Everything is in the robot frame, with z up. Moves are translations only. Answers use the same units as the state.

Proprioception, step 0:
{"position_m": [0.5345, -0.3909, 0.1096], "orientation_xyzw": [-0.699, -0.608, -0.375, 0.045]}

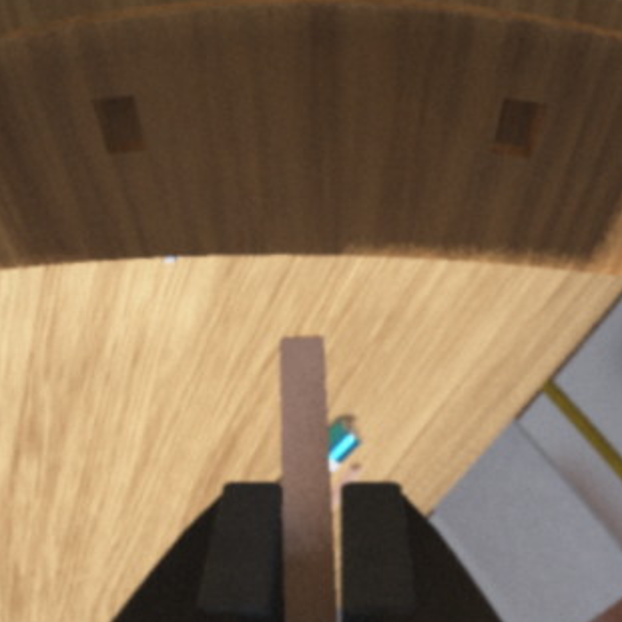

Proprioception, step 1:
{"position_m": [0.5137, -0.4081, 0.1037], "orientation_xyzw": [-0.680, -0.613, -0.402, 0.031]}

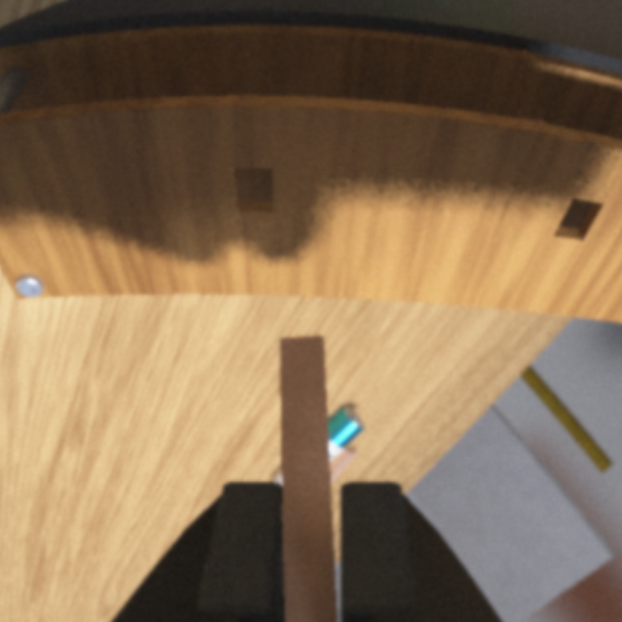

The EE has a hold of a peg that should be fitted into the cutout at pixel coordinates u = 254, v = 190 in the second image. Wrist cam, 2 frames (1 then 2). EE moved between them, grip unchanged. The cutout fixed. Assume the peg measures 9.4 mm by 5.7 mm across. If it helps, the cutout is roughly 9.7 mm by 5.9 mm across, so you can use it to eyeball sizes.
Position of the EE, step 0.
[0.5345, -0.3909, 0.1096]
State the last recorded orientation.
[-0.680, -0.613, -0.402, 0.031]
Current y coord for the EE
-0.4081 m
